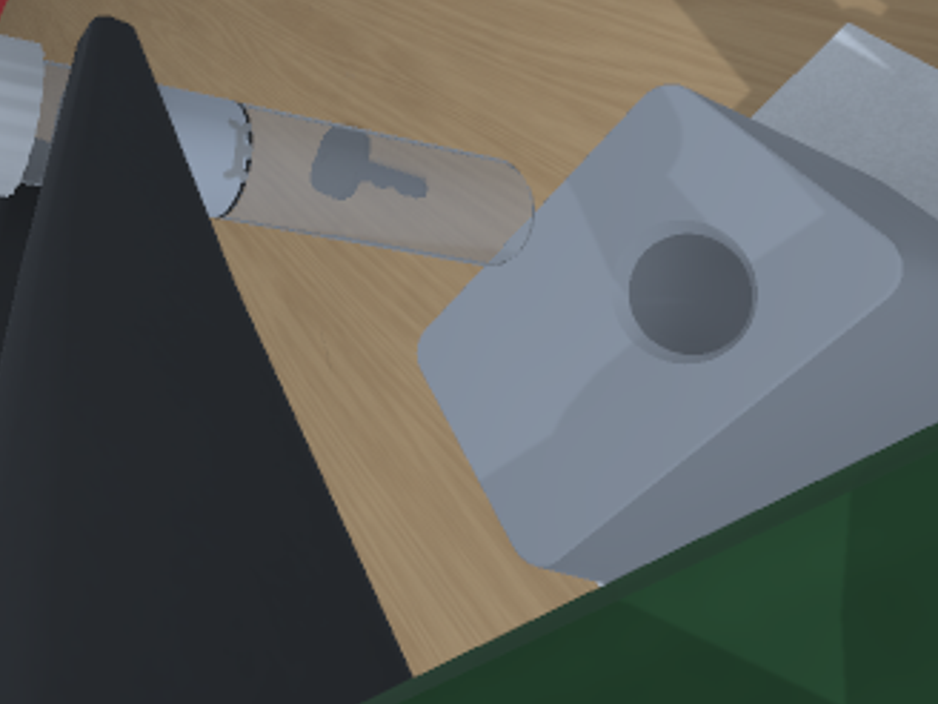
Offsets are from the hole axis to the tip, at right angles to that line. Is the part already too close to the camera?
No
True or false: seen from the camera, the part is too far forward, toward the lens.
False
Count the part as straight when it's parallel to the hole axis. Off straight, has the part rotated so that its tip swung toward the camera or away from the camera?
Toward the camera
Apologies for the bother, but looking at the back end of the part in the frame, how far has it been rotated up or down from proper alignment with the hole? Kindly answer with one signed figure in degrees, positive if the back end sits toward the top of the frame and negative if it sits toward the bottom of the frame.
-8.5°
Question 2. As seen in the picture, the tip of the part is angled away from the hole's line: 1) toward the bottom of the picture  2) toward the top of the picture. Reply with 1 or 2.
2
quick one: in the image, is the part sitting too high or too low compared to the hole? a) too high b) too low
a
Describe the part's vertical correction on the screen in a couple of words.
Move it down
